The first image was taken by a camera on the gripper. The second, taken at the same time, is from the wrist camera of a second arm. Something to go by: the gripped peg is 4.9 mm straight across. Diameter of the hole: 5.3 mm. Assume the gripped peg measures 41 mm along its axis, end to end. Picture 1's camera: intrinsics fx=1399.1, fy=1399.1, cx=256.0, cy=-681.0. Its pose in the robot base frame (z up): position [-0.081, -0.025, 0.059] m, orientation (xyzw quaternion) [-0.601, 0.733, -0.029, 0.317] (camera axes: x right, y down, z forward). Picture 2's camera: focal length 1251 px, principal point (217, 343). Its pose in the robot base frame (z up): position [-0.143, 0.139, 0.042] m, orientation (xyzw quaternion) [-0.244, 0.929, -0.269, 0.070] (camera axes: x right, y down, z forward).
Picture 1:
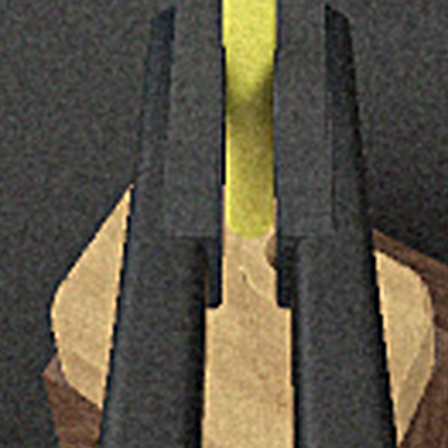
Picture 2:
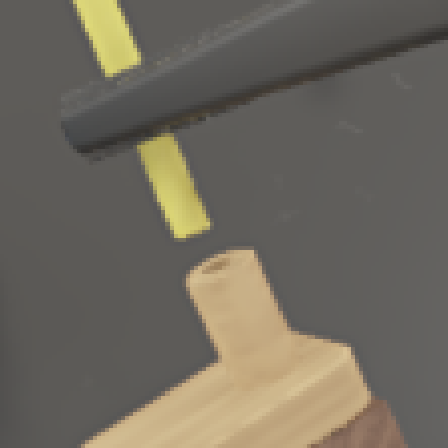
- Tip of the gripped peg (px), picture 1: (250, 218)

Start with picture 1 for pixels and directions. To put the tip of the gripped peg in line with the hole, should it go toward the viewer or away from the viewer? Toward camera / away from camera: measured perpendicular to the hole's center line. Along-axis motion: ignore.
Away

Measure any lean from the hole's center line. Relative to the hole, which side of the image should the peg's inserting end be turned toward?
Right
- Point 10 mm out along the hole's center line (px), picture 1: (281, 183)
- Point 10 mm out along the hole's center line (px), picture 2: (189, 202)
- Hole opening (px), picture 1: (290, 250)
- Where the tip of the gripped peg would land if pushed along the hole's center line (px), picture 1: (256, 263)
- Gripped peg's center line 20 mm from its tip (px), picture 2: (135, 95)
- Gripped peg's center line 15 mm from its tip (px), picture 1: (249, 107)
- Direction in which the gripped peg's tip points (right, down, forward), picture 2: [0.39, 0.90, 0.21]
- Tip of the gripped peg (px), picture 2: (193, 232)
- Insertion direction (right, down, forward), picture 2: [0.40, 0.86, 0.31]
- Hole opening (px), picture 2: (218, 265)
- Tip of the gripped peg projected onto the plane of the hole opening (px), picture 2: (213, 275)

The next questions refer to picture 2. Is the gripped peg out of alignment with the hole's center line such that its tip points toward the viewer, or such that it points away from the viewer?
Toward

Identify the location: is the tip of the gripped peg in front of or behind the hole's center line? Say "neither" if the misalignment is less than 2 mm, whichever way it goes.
In front

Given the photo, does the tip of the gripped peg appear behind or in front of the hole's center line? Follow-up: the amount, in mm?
In front, 3.5 mm

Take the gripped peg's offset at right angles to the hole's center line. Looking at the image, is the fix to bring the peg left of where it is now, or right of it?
The fix is to bring it right.
